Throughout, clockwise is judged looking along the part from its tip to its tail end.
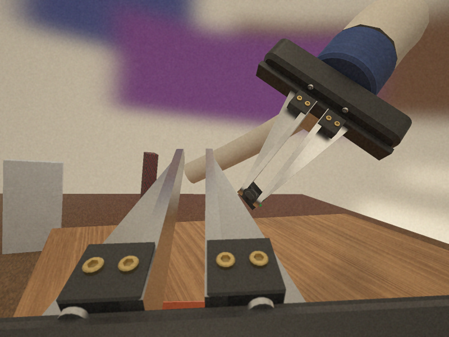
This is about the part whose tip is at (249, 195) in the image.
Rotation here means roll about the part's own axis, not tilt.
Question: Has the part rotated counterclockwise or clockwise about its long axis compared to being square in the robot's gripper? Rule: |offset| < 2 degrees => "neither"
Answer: clockwise
